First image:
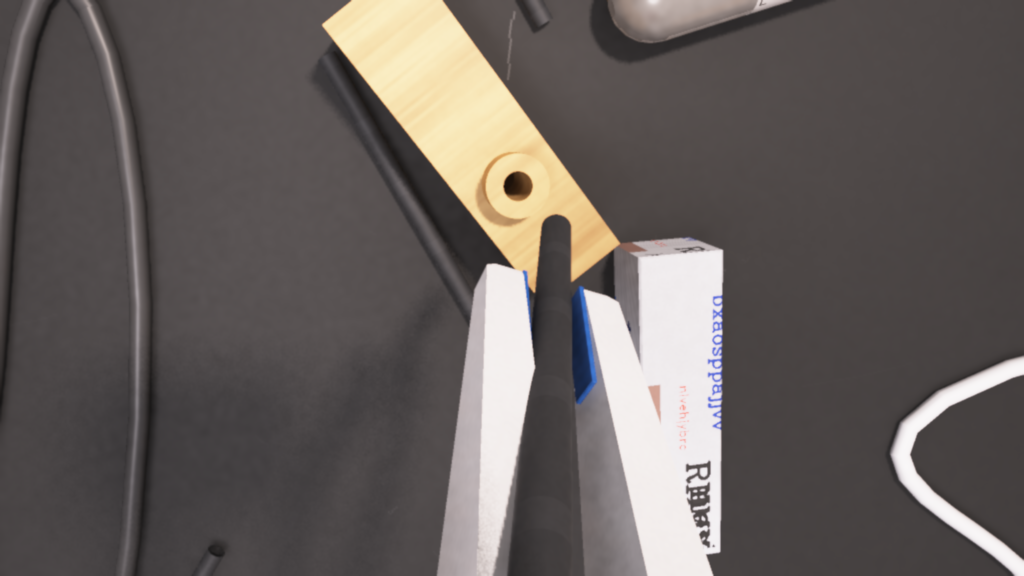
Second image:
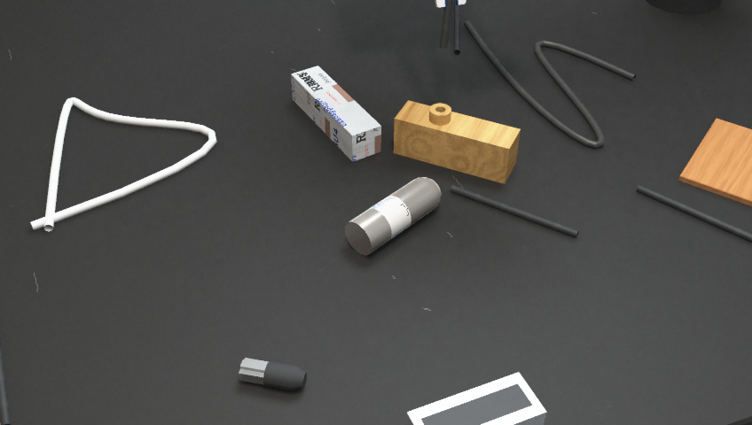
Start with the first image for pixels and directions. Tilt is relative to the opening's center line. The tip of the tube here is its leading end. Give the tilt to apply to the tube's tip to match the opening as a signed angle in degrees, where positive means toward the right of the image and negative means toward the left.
-13°

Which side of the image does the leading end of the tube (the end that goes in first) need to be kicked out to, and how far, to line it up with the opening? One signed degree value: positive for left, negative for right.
13°

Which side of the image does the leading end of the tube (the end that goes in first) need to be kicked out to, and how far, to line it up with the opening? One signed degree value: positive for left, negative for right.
13°

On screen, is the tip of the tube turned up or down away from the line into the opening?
up

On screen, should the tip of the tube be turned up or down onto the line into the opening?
down

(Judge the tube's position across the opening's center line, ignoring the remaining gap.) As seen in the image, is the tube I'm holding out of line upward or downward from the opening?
downward

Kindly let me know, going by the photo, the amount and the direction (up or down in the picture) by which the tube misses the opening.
Down, 3.5 mm

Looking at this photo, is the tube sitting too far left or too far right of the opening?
It's sitting too far left.

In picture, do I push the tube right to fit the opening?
Yes
